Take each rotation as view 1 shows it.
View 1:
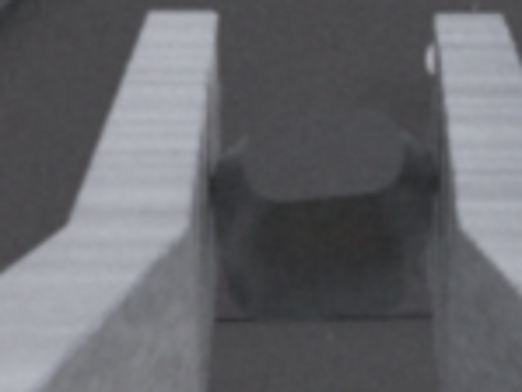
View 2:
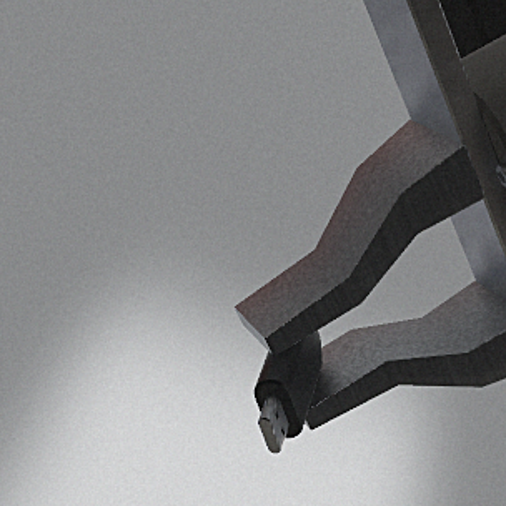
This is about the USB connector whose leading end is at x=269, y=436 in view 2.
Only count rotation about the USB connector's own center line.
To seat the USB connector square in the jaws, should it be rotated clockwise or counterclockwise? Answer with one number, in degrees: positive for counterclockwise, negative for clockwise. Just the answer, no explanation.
-6
